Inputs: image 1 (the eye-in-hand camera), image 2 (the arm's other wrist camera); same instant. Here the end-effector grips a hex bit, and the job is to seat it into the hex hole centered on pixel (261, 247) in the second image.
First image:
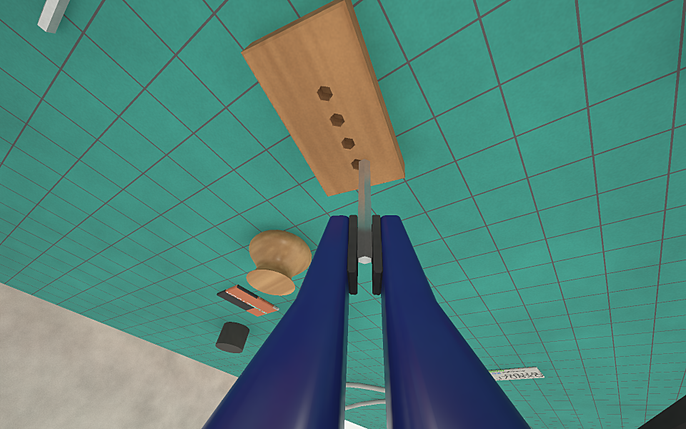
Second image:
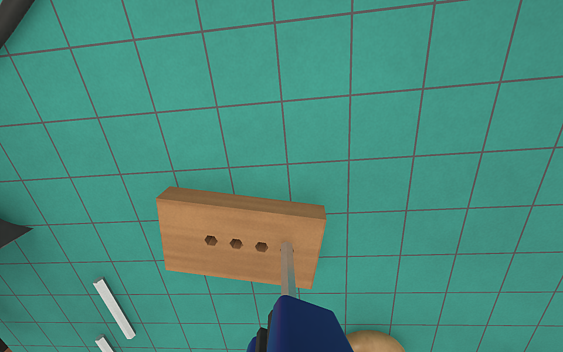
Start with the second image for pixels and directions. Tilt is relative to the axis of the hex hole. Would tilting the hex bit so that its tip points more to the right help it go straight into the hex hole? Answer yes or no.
yes
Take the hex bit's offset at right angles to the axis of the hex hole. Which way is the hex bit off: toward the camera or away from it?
Toward the camera, 3.0 mm.
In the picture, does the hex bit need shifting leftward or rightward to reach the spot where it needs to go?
It needs shifting leftward.
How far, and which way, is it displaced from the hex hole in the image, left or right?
8.0 mm right
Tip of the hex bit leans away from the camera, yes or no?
Yes
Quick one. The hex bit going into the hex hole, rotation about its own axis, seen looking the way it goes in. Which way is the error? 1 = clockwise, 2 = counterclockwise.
1
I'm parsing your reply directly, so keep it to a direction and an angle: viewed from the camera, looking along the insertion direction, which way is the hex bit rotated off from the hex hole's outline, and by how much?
clockwise 20°
